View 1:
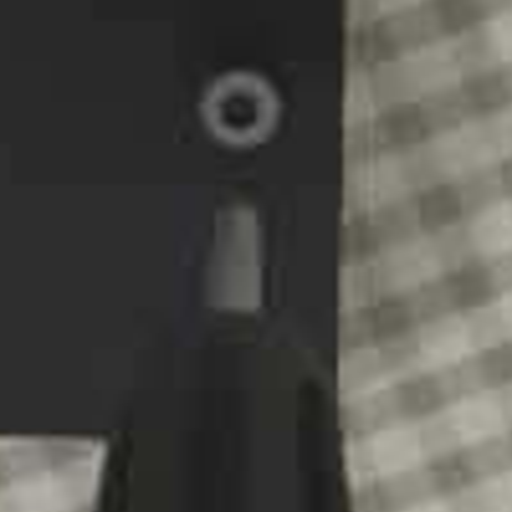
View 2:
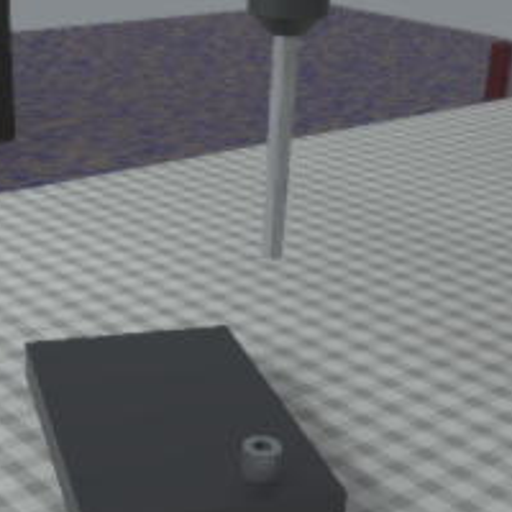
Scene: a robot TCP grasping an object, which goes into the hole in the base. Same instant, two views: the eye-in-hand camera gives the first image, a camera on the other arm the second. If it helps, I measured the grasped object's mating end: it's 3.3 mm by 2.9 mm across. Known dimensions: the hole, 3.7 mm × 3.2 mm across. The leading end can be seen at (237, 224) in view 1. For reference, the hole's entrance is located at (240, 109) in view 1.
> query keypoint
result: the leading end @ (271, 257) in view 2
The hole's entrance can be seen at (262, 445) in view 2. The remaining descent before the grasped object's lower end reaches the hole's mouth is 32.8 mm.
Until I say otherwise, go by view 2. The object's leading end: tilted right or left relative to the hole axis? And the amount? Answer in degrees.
0°
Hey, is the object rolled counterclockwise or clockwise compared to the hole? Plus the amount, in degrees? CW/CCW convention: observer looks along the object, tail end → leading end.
Unclear from this view: somewhere between 9° clockwise and 21° counterclockwise. I'd look again from closer, or from another side.
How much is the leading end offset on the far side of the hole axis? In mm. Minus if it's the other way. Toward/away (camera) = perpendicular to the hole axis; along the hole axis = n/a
-0.2
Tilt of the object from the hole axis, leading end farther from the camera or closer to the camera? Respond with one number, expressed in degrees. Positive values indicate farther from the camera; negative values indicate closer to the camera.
0
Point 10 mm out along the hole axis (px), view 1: (239, 138)
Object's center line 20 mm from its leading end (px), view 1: (234, 318)
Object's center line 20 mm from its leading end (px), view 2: (280, 124)
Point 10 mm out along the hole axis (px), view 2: (265, 391)
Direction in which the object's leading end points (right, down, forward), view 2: [-0.03, 0.89, 0.46]
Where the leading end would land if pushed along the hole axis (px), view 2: (259, 446)
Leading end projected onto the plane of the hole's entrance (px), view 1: (240, 115)
